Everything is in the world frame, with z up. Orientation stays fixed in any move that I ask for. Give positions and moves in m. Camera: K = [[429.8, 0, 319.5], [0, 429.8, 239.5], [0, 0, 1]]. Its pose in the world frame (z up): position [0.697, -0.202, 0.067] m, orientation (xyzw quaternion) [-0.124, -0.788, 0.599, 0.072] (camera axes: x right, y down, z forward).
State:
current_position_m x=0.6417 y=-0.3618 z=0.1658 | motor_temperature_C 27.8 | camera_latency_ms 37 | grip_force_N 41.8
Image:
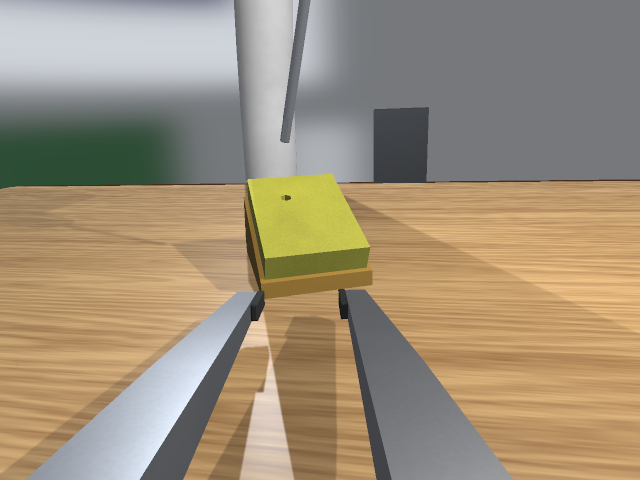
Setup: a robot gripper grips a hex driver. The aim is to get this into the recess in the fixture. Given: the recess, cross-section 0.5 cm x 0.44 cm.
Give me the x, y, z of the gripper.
x=0.6417 y=-0.3618 z=0.1658
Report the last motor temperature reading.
27.8 C
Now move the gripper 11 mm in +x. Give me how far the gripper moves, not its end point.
x=0.0110 y=0.0000 z=0.0000
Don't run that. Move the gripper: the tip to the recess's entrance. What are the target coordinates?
x=0.6417 y=-0.3659 z=0.1411
